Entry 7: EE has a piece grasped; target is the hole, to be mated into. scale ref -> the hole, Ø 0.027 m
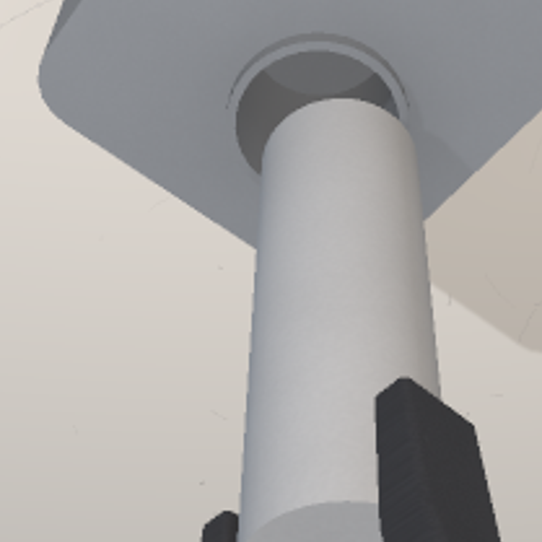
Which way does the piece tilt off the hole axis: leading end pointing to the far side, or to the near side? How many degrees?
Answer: 0 deg
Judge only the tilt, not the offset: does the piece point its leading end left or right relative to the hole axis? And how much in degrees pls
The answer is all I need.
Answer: Left, 1 deg
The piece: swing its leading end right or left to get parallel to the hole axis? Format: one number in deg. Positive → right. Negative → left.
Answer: 1
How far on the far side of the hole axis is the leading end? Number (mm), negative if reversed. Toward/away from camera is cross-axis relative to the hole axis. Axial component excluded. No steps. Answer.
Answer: 3.5
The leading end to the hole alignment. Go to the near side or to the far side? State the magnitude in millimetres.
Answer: Near side, 3.5 mm
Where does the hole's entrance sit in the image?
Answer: (317, 127)
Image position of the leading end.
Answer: (339, 168)
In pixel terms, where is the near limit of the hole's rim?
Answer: (318, 50)
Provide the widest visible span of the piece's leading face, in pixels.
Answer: 156 px
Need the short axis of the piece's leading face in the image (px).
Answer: 134 px
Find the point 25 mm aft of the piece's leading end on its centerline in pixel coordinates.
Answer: (340, 261)
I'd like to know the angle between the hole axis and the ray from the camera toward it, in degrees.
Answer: 30 deg
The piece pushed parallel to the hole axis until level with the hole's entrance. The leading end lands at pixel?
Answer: (339, 145)
